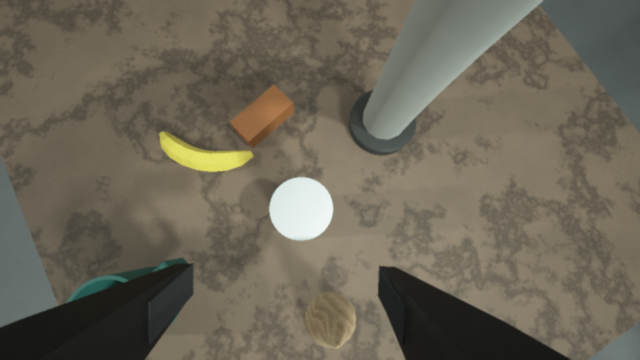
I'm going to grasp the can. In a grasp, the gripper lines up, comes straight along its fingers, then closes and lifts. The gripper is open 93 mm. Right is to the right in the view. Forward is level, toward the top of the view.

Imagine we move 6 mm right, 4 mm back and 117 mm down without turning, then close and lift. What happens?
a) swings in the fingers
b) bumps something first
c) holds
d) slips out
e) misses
e
